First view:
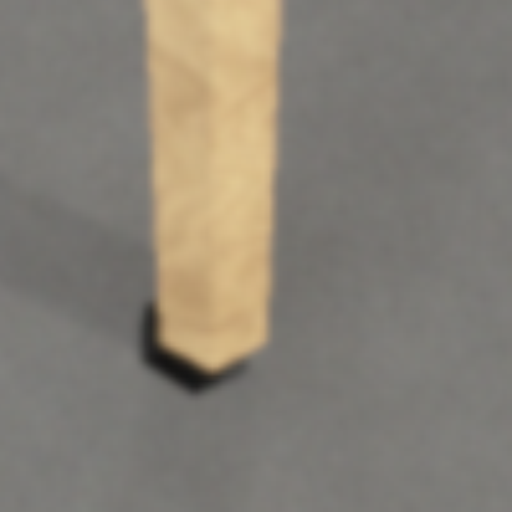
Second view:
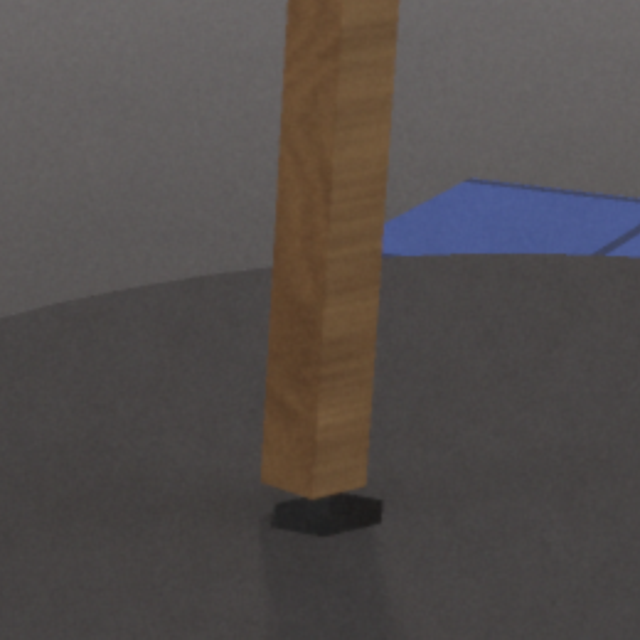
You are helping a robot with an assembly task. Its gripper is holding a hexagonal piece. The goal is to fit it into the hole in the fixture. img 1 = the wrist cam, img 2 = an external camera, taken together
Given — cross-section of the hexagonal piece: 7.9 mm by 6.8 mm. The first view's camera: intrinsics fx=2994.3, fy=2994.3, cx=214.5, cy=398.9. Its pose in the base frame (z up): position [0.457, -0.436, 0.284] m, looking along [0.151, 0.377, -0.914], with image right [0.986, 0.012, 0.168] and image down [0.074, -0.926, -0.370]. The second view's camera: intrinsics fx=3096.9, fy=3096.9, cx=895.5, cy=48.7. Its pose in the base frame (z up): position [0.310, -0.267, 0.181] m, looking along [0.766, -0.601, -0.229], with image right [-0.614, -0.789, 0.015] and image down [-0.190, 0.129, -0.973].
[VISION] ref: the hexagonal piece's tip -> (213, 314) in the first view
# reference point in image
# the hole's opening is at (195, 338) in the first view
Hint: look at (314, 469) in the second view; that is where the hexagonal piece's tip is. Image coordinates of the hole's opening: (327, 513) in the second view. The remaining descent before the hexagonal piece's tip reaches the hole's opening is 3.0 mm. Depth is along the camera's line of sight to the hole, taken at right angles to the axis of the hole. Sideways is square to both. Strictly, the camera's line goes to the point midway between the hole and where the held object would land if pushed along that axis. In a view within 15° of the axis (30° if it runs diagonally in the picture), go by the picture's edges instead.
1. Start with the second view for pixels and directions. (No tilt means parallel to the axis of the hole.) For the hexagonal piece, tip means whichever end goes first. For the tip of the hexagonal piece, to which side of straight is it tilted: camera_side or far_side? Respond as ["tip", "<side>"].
["tip", "far_side"]
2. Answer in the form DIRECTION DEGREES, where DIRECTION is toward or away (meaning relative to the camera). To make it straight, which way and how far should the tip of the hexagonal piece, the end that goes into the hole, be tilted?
toward 8
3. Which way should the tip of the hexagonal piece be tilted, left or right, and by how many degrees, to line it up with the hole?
Right, 5 degrees
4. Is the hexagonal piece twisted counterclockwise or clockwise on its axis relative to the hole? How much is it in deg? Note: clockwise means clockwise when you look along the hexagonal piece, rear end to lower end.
Counterclockwise, 1°
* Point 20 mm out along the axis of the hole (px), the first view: (248, 210)
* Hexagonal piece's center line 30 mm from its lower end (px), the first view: (213, 103)
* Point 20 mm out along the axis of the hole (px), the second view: (319, 225)
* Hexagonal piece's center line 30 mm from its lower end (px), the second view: (340, 51)
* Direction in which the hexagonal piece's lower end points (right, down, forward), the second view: [-0.12, 0.93, 0.35]
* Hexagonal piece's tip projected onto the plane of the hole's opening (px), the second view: (315, 511)
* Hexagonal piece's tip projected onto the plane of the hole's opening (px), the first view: (205, 332)
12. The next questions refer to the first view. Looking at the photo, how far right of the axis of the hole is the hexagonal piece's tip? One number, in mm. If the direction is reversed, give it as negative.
0.5
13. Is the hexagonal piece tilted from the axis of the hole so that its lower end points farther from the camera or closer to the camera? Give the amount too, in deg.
Farther, 4°
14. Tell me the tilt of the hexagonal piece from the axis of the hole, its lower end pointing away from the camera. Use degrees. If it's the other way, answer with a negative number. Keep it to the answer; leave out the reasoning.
4
